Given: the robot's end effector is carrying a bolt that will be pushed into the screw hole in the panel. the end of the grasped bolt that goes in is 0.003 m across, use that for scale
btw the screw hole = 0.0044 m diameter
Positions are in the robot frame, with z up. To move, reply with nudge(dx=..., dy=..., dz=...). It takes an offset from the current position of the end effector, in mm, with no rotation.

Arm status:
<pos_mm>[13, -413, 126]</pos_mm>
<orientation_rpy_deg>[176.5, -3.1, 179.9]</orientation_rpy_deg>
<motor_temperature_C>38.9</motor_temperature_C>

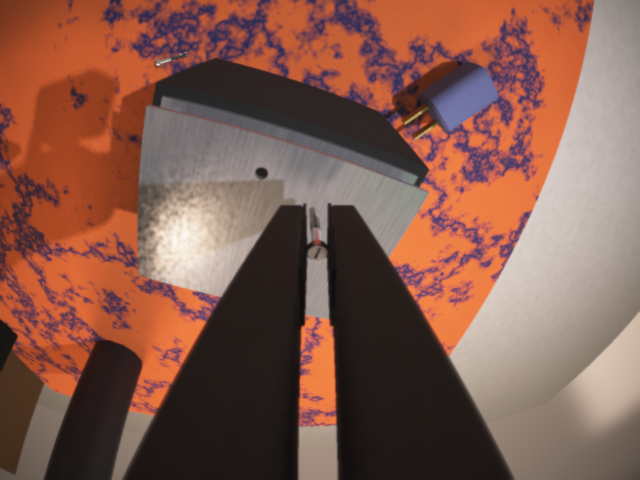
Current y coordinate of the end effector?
-413

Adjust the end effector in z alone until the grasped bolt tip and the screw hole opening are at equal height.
nudge(dx=0, dy=0, dz=-9)

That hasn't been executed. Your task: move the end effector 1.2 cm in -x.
nudge(dx=-12, dy=0, dz=0)
